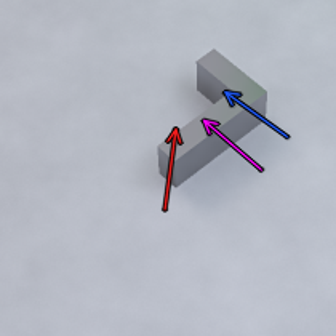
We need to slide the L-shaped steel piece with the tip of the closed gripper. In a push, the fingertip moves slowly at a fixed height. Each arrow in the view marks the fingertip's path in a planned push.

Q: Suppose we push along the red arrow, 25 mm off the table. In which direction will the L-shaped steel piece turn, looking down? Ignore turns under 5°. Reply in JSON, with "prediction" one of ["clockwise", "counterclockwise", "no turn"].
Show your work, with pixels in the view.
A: The push goes from [164, 209] to [175, 129].
In the view, it goes mostly up.
The center of mass is at [216, 117]. Projected to the push's height, it's at [216, 107].
The push's line passes left of the center of mass.
Pushing up, left of the center of mass, turns it clockwise.
Answer: {"prediction": "clockwise"}
